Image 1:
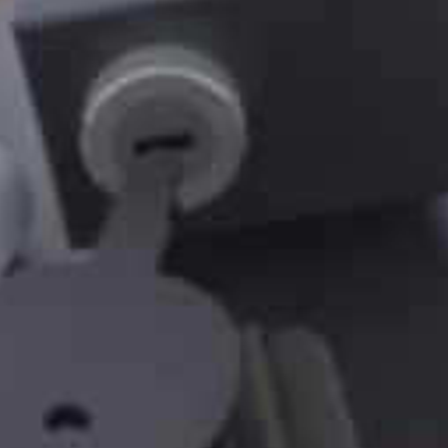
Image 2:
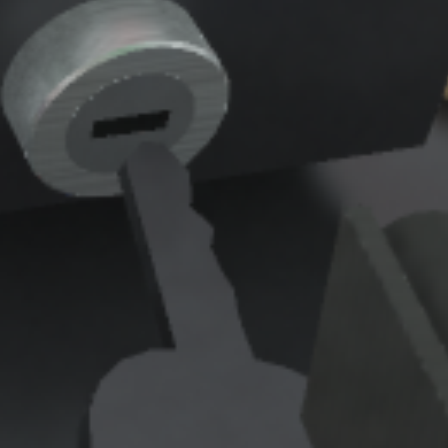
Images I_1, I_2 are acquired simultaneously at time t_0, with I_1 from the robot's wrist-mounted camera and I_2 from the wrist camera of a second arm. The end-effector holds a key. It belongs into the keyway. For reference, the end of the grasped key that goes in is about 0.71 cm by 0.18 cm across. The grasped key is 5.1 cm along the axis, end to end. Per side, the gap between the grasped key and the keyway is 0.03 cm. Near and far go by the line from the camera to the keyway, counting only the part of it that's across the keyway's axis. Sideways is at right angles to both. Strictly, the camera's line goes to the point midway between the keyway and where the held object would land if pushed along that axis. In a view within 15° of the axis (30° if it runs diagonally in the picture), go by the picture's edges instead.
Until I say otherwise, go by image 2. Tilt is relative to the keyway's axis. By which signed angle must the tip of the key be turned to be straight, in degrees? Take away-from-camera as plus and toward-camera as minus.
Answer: -6°
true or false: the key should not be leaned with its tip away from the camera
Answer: true
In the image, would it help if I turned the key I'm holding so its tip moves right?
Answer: No
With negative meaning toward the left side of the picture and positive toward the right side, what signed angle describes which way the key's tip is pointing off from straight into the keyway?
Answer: +10°
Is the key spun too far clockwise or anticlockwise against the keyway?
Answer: clockwise
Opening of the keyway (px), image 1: [163, 144]
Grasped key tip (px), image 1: [165, 155]
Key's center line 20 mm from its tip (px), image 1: [131, 253]
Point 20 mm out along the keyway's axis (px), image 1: [166, 234]
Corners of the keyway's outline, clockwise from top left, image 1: [131, 140], [192, 130], [196, 147], [135, 157]
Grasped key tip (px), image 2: [150, 149]
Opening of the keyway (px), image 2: [130, 124]
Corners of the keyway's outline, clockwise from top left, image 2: [93, 120], [170, 109], [165, 127], [90, 139]
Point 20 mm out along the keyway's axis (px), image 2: [222, 287]
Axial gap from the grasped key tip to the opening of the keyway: 3.9 mm
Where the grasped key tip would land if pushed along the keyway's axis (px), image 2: [133, 119]
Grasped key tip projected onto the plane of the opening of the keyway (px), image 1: [165, 140]
